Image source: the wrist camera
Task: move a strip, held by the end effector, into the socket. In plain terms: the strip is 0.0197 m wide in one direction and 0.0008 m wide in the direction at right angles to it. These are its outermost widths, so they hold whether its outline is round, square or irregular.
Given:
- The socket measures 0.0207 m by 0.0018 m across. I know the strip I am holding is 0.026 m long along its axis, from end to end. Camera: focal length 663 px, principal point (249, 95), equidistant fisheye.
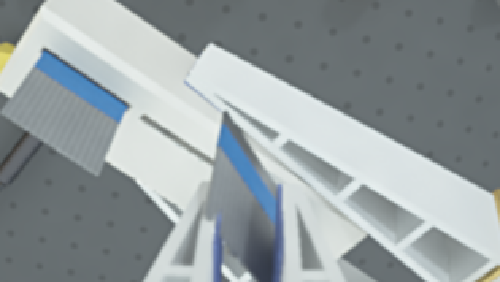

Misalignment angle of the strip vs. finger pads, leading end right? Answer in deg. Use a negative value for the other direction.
3

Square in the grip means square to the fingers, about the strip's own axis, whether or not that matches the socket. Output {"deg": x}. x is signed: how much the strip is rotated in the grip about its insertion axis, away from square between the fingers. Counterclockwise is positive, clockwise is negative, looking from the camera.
{"deg": 31}

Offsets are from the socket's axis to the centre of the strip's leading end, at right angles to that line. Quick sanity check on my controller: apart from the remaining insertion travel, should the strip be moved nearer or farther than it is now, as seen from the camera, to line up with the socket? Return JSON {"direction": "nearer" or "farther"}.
{"direction": "farther"}

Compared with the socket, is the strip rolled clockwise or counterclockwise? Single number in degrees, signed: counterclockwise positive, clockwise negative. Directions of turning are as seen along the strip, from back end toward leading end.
-23

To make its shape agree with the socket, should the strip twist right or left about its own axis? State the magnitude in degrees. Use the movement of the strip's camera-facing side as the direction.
23° left

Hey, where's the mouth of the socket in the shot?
(183, 145)

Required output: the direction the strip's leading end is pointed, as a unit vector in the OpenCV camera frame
[0.07, -0.52, 0.85]

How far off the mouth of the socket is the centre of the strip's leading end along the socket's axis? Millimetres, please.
15.9 mm

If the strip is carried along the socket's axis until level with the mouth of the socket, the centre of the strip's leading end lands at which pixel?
(259, 105)

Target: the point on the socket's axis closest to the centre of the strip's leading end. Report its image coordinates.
(170, 195)
